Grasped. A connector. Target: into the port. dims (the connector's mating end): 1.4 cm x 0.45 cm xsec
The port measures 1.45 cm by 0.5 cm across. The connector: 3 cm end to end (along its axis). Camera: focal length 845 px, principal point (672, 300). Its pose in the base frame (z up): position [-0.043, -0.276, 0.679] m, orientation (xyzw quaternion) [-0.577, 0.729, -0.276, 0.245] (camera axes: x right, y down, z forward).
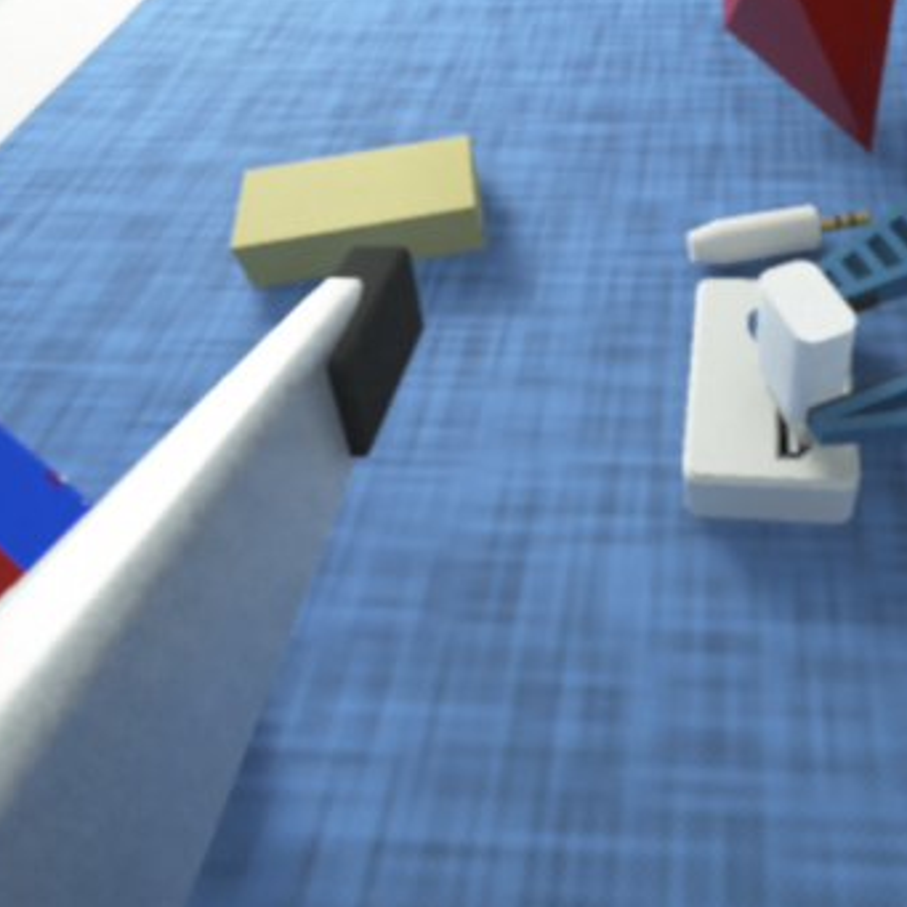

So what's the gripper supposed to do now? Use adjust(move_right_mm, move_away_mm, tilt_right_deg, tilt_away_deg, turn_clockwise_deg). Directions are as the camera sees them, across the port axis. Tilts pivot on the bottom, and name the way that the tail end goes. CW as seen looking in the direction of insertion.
adjust(0.0, -0.1, 0, -2, 27)

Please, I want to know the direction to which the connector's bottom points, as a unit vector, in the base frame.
[-0.03, 0.01, -1.00]

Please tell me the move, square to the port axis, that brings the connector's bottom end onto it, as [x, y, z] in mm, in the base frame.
[-0.1, 0.0, 0.0]

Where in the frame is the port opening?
(793, 423)

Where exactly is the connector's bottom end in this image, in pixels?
(794, 414)

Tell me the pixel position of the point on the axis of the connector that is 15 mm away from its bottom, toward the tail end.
(800, 360)

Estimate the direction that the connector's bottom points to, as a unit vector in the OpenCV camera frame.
[0.04, 0.70, 0.71]

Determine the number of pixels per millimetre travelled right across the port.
5.5

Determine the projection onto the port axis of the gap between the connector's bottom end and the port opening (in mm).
3

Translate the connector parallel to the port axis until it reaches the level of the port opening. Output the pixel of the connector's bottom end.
(793, 422)

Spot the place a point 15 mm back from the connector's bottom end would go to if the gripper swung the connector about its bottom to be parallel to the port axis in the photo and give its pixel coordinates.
(800, 362)
